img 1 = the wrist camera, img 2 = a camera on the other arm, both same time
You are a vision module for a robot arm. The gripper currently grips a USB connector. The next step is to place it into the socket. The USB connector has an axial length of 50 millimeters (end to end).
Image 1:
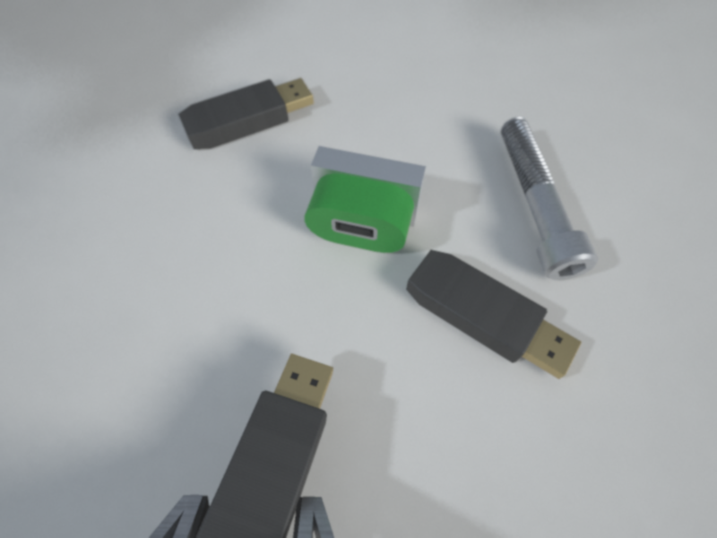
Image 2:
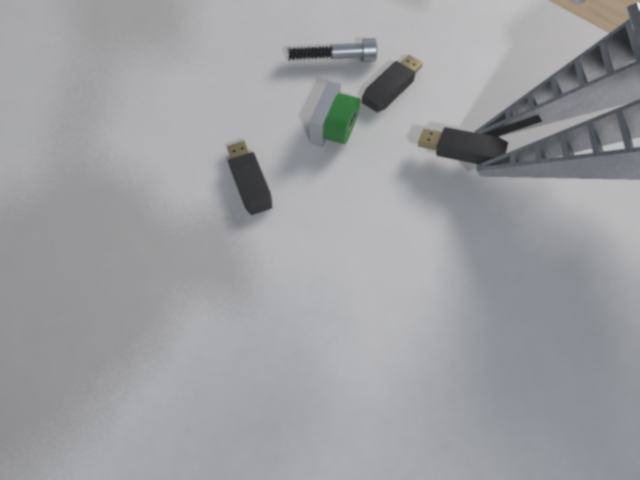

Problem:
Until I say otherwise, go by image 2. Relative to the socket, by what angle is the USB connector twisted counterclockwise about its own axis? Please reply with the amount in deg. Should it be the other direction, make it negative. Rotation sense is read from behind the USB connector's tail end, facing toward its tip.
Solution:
-4
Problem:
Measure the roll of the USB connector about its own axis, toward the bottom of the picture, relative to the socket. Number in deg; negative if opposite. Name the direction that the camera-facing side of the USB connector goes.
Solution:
-4
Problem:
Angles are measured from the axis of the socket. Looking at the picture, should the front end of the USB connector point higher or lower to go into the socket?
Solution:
higher
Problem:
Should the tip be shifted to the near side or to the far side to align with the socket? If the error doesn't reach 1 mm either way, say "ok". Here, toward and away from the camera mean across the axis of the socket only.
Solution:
ok
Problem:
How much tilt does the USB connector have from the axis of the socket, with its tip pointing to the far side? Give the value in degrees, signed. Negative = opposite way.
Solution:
8
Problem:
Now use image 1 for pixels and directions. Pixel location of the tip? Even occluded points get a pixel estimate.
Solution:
[312, 362]
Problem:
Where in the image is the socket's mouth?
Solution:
[354, 229]
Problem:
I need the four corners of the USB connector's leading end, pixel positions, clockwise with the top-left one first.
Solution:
[290, 352], [334, 366], [333, 373], [291, 359]
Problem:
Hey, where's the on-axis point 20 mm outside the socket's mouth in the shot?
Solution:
[336, 285]
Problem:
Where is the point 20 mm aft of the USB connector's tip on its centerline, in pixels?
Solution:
[282, 437]
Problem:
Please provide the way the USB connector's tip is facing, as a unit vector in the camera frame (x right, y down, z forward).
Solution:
[0.29, -0.77, 0.57]
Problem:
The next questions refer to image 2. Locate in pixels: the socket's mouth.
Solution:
[352, 119]
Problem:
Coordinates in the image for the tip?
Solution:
[420, 137]
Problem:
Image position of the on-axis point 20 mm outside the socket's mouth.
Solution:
[383, 127]
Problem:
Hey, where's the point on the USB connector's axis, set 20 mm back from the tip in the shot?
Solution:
[453, 143]
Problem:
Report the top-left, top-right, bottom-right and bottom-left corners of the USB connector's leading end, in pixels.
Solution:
[423, 128], [423, 133], [417, 147], [417, 141]
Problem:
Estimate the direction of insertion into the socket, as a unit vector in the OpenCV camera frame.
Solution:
[-0.94, -0.29, 0.18]
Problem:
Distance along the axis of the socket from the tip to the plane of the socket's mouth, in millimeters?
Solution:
44 mm
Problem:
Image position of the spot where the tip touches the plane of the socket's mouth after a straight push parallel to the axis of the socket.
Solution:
[352, 119]
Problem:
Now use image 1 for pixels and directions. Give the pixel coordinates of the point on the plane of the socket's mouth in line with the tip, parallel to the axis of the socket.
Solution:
[354, 229]
